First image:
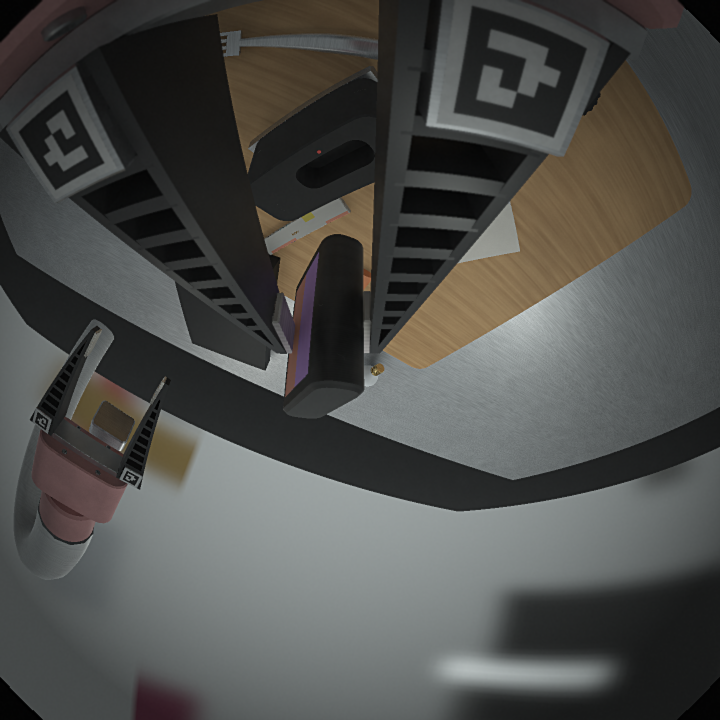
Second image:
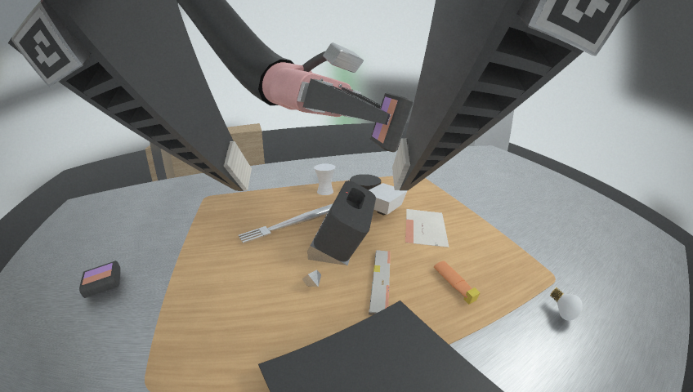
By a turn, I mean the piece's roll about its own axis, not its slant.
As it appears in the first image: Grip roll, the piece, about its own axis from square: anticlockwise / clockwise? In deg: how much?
27° clockwise
